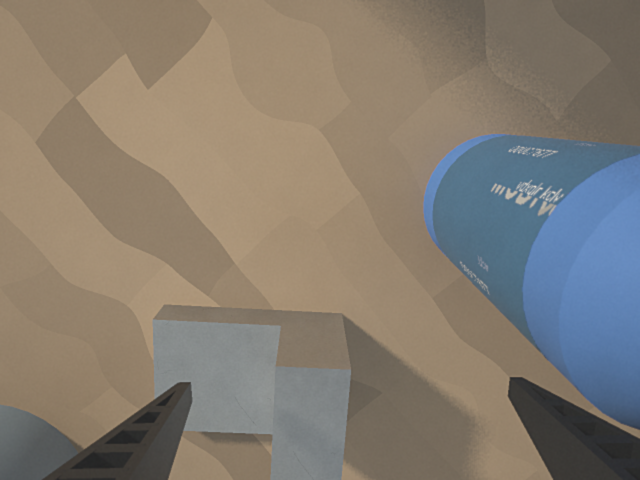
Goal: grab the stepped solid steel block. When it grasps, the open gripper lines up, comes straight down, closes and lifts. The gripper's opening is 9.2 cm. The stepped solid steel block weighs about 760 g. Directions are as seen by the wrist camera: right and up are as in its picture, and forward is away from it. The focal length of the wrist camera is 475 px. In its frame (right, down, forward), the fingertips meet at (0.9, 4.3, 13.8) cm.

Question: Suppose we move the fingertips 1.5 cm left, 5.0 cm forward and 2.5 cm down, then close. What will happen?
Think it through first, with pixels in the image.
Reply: Open fingertips: (186, 414) and (419, 411)
Their height above the table: 2.4 cm
Way in: clear.
The fingers overlap it by 2.3 cm from their tips.
Width at the pads: 2.6 cm
Once gripped, the pads press on it head-on.
Weight: about 760 g
Center of mass: (272, 383), 1.7 cm horizontally from the middle of where it's gripped
The pads can hold that.
Answer: It's held firmly, and lifts cleanly.
